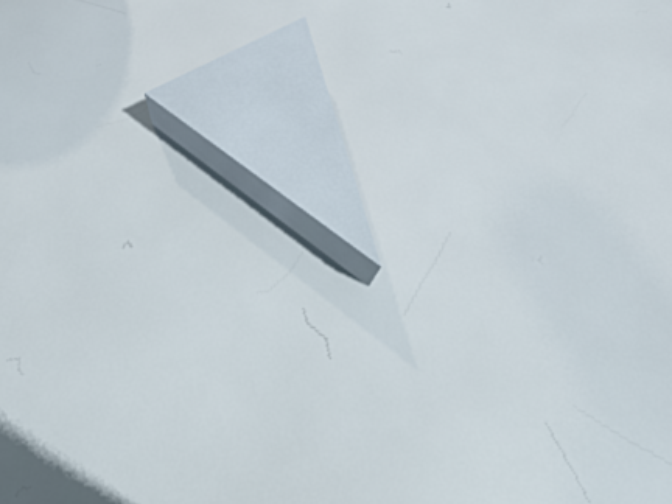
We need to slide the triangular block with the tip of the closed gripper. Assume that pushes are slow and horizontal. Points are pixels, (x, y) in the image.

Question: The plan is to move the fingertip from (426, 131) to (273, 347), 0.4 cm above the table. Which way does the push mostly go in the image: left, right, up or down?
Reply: down

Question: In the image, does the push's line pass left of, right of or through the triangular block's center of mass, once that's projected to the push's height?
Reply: Right of it

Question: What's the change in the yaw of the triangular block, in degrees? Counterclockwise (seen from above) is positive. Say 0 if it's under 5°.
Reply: -32
